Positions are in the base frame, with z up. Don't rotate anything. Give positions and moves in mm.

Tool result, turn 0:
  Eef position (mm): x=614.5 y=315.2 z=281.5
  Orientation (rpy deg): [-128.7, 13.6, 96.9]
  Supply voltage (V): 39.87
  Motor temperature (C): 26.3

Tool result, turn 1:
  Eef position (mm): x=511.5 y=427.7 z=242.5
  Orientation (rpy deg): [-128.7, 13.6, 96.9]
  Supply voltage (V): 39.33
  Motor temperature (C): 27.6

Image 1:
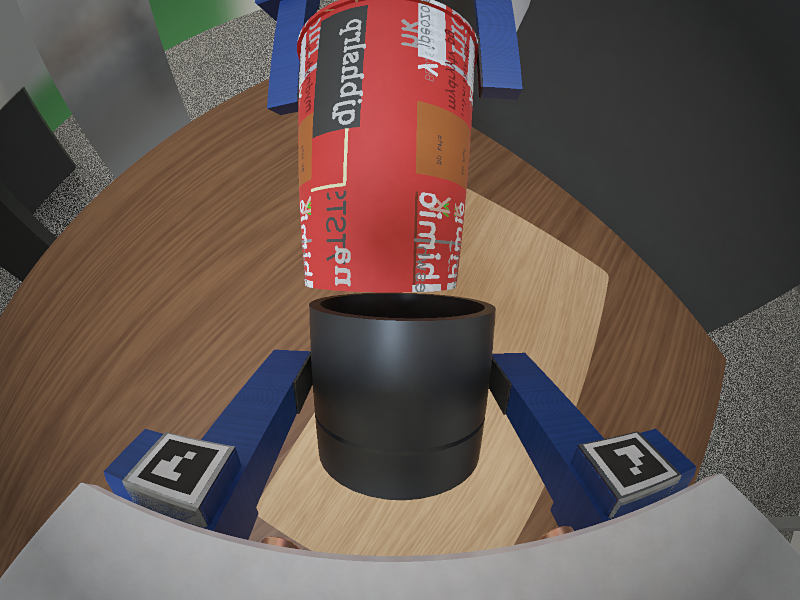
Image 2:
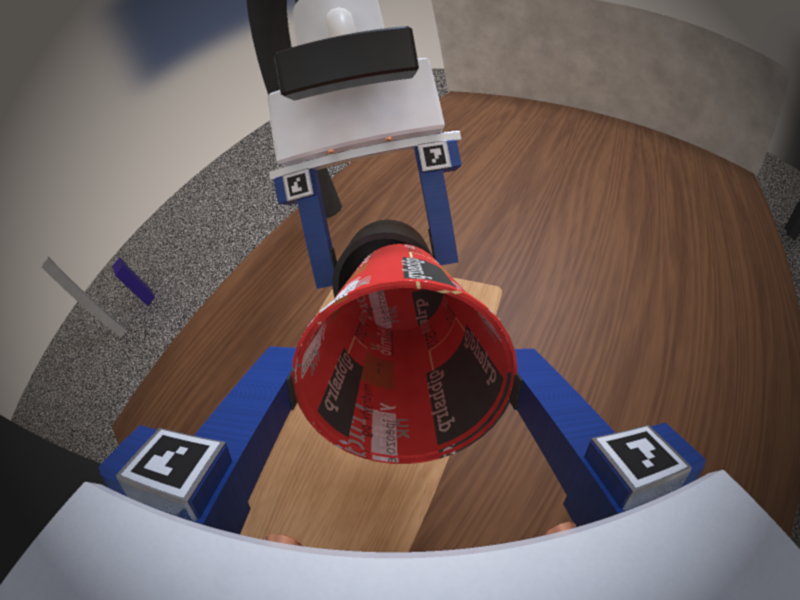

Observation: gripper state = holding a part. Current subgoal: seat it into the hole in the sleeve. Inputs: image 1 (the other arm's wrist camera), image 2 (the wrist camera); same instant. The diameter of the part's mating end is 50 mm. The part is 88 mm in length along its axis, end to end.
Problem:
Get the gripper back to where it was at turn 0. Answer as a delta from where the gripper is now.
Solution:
x=103.0 y=-112.5 z=39.0
